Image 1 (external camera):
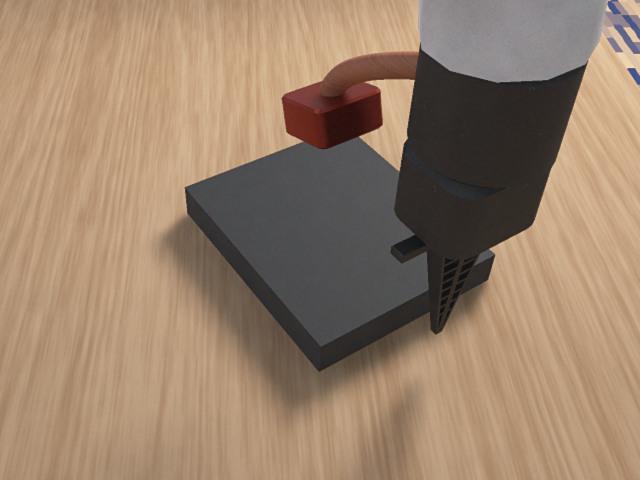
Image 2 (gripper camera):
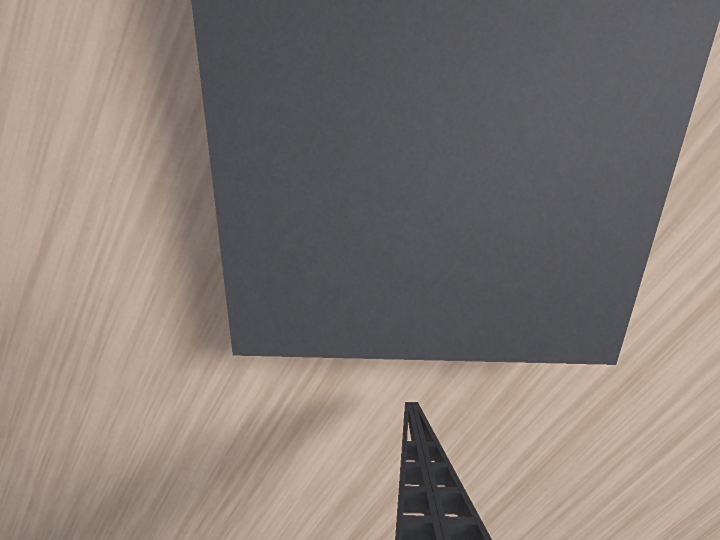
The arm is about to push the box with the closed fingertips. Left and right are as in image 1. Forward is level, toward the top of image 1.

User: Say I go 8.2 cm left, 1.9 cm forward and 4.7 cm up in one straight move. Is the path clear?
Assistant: Yes
